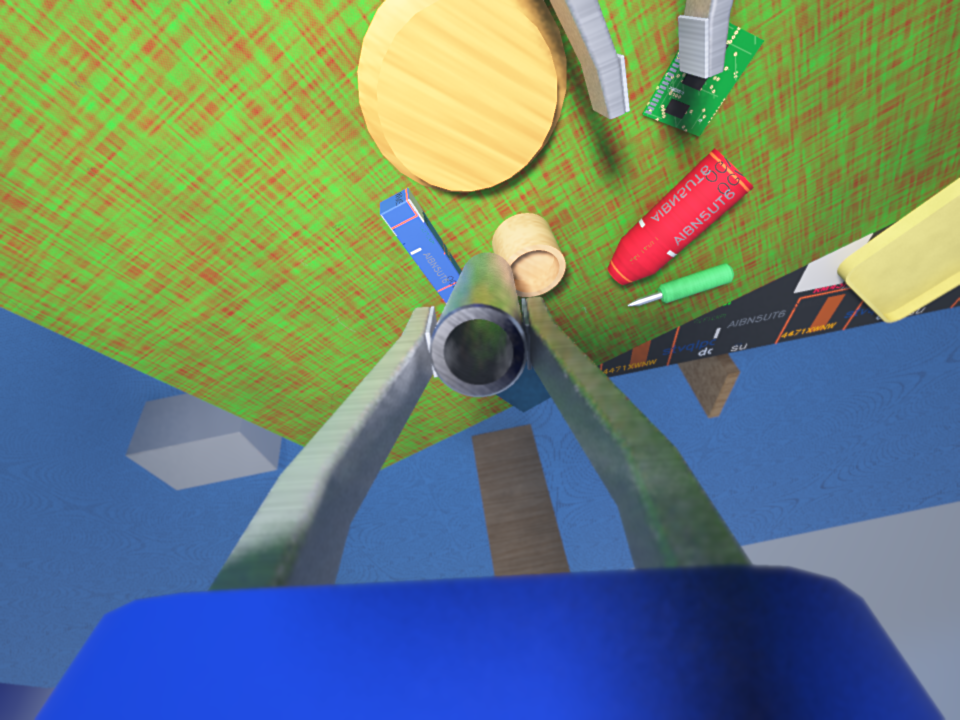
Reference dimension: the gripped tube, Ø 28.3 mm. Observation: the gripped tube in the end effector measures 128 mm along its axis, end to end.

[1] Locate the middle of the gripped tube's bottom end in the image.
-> [487, 278]
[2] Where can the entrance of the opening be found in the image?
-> [533, 272]
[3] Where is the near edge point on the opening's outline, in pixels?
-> [528, 251]
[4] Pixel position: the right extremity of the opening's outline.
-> [559, 263]
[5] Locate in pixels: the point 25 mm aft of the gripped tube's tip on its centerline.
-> [486, 287]
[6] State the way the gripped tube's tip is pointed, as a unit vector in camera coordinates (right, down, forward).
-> [0.03, -0.33, 0.94]
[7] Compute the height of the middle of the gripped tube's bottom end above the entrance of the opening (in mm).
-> 9 mm
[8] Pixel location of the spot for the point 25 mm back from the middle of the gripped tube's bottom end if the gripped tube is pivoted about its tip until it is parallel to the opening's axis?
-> [495, 309]
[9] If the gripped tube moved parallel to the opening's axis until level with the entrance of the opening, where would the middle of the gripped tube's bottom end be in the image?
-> [484, 268]
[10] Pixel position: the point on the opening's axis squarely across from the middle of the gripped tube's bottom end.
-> [537, 282]
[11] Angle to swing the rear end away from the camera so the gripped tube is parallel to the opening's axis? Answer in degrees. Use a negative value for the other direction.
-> 32
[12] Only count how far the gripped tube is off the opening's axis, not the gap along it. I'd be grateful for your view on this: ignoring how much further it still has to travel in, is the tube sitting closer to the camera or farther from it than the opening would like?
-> closer
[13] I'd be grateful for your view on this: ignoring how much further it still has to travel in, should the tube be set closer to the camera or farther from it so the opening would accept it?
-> farther
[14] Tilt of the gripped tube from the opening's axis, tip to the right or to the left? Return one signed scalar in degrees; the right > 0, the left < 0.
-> 1
